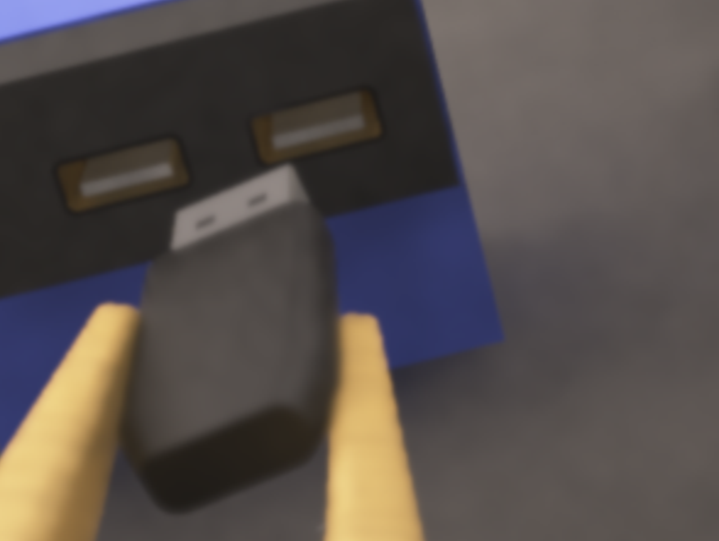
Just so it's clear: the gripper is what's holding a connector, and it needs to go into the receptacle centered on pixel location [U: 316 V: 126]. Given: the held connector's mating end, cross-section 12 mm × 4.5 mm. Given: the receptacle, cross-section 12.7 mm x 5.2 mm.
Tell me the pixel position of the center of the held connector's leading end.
(243, 207)
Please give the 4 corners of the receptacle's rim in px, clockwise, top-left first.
(250, 118), (369, 89), (381, 134), (263, 164)
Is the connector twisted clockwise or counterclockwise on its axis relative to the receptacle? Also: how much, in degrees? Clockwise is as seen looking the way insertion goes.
counterclockwise, 9.8°
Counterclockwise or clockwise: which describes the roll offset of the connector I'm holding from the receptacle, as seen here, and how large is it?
Counterclockwise, 9.8°.
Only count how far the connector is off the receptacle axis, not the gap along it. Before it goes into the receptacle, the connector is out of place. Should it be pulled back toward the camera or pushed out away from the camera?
Pulled back
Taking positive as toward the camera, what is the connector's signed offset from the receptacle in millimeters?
-2.6 mm
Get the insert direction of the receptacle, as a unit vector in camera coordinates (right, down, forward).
[-0.07, -0.34, 0.94]
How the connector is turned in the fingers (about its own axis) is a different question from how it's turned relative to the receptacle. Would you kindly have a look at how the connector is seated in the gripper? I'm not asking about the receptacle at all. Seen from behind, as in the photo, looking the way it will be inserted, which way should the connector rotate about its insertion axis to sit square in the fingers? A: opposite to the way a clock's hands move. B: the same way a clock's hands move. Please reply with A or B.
B
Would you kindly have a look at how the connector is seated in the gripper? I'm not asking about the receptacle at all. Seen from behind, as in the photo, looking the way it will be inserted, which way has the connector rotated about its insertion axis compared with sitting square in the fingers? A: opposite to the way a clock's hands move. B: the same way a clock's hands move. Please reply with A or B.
A
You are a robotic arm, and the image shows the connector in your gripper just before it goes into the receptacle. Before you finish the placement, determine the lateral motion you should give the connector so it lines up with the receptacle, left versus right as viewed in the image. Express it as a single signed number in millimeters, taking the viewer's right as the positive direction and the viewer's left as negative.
+7.2 mm
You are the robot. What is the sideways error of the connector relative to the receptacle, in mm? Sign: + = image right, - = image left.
-7.2 mm
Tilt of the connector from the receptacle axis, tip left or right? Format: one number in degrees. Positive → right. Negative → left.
0.0
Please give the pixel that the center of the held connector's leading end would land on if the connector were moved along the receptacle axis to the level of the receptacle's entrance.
(246, 150)
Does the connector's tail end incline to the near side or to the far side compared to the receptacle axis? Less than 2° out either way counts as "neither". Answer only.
neither
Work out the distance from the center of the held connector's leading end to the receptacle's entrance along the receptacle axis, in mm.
14.9 mm
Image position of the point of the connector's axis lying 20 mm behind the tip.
(237, 301)
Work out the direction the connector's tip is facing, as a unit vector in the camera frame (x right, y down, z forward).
[-0.07, -0.34, 0.94]
